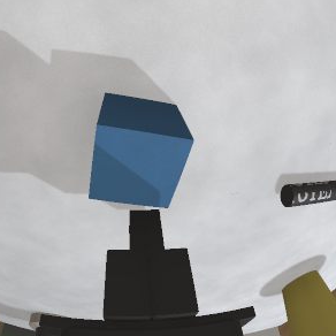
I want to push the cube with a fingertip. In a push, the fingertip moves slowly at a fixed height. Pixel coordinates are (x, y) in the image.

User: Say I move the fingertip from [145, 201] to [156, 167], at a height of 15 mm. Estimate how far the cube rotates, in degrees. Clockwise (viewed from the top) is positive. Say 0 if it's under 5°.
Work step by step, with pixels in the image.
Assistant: In the image, it goes mostly up.
The center of mass is at [135, 148].
The push's line passes right of the center of mass.
Pushing up, right of the center of mass, turns it counterclockwise.
Answer: -19
